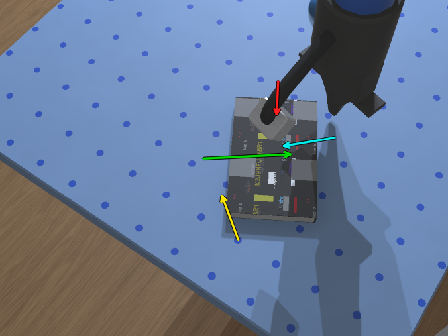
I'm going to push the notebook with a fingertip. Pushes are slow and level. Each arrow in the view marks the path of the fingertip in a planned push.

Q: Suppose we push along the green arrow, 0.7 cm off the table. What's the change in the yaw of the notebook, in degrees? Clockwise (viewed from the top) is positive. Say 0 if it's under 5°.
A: 0
